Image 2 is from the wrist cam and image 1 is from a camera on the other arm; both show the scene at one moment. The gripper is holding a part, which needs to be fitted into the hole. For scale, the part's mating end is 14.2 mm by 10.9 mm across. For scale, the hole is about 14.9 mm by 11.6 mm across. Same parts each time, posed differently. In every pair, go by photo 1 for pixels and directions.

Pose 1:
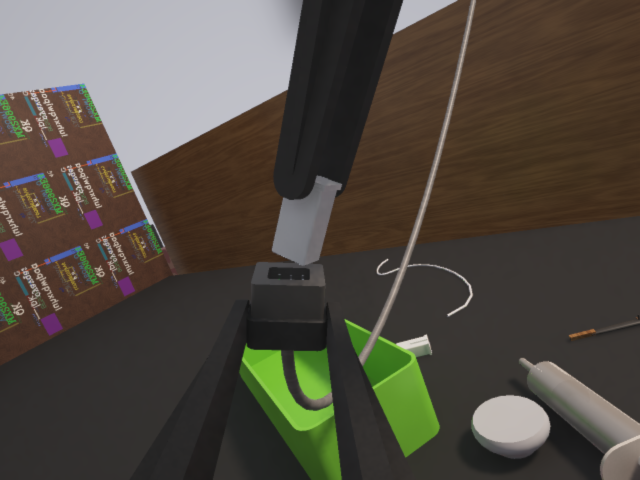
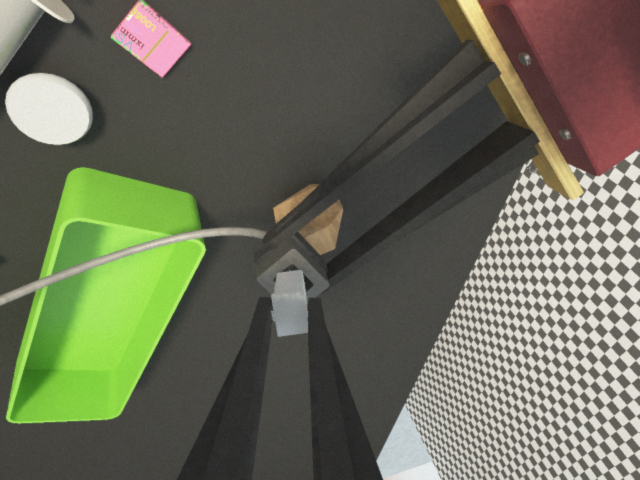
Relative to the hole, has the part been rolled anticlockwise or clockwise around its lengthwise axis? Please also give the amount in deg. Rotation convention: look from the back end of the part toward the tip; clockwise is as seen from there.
clockwise, 33.2 deg
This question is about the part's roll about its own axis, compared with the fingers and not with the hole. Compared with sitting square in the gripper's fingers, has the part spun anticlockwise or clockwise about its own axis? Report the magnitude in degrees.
anticlockwise, 9.0 deg
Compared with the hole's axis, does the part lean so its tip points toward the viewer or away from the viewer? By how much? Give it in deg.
away, 2.1 deg
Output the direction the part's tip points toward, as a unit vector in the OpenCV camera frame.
[-0.24, 0.92, 0.31]

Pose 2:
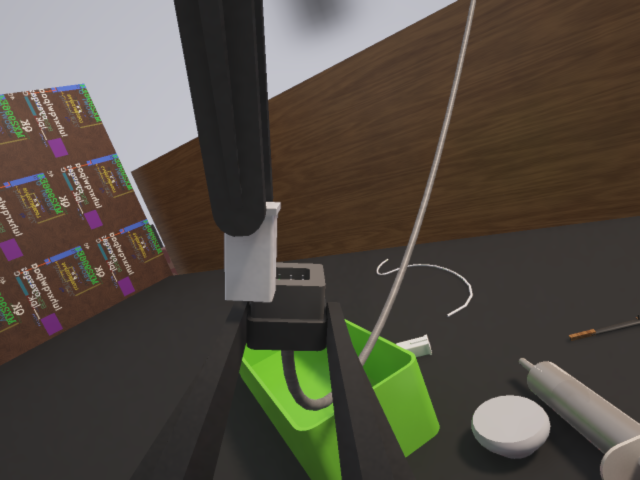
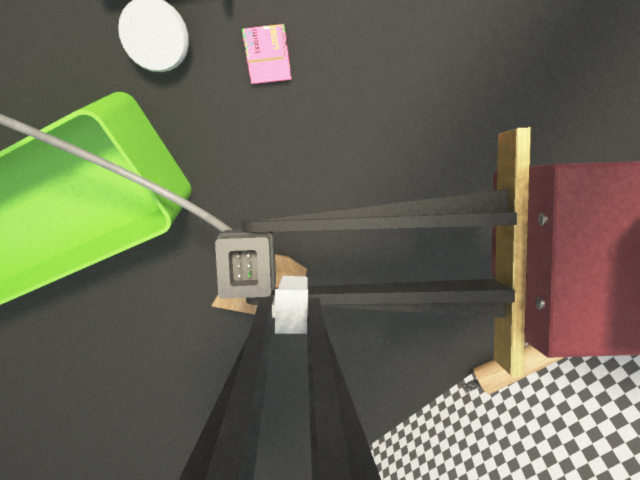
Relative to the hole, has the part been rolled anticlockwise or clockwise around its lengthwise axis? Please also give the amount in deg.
clockwise, 3.0 deg
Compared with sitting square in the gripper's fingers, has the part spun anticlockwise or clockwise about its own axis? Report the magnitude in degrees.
anticlockwise, 0.1 deg
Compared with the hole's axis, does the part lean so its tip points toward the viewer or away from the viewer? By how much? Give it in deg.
toward, 3.0 deg
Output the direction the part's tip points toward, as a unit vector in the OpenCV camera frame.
[-0.05, 0.97, 0.24]

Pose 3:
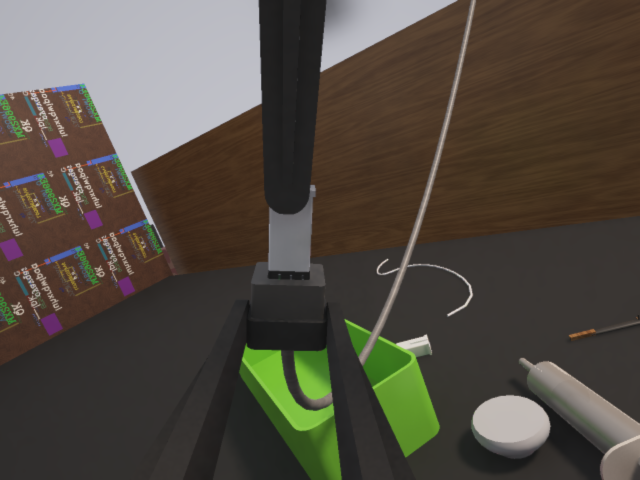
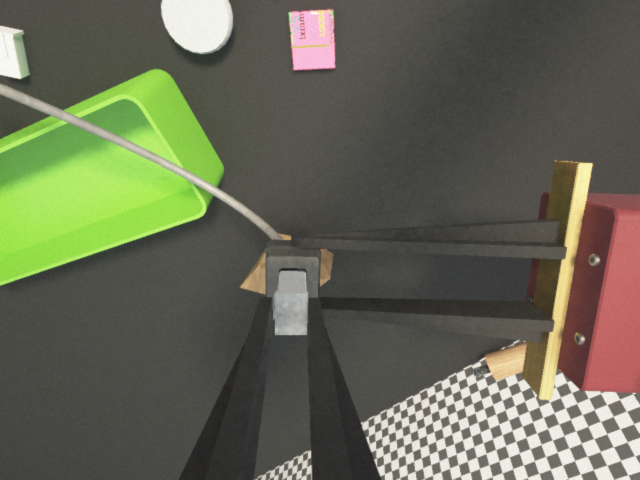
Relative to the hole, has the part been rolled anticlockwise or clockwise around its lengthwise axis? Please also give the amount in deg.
0.0 deg
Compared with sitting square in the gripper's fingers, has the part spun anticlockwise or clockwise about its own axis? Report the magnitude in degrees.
0.0 deg
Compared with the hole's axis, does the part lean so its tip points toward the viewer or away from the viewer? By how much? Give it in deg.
0.0 deg
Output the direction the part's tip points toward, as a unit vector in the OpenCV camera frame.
[-0.05, 0.96, 0.29]

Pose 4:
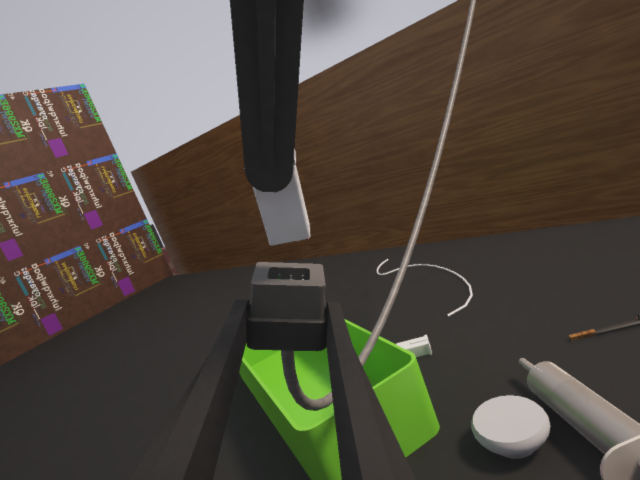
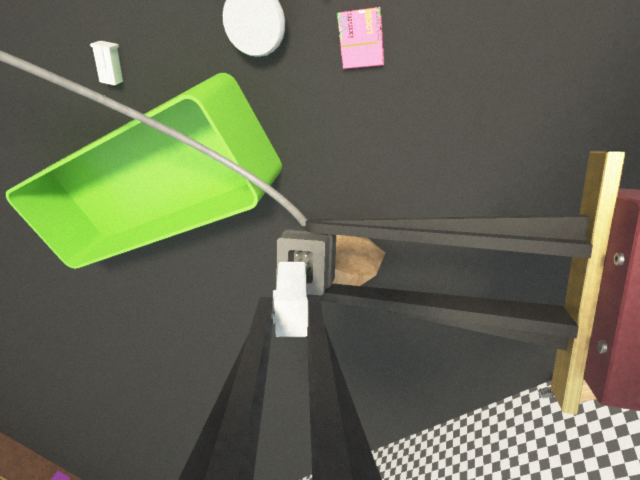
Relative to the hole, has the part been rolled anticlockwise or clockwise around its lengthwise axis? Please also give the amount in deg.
0.0 deg
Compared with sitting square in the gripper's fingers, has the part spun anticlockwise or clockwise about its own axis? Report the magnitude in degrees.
anticlockwise, 1.6 deg
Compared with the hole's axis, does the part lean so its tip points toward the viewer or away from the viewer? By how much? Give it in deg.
away, 13.5 deg
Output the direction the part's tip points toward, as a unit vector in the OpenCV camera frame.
[0.19, 0.84, 0.51]
